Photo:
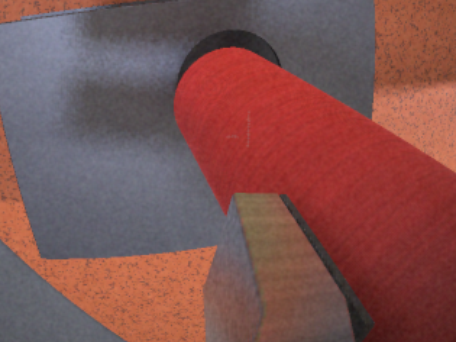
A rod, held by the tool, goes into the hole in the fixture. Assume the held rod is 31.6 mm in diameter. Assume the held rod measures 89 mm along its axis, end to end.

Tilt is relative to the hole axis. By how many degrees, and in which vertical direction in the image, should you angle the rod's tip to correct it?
3° down

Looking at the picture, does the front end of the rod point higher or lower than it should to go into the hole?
higher

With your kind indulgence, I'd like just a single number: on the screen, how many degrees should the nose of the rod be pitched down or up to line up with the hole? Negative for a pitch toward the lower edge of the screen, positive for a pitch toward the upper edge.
-3°

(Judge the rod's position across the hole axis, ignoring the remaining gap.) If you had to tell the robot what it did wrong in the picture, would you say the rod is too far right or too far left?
I'd say it's too far left.

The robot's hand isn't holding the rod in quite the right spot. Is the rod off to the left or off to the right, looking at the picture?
It's off to the left.

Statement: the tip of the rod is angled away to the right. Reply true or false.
false

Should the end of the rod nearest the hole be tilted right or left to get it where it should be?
right

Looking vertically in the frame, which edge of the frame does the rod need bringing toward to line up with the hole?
The top edge

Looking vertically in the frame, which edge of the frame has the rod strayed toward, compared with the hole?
The bottom edge
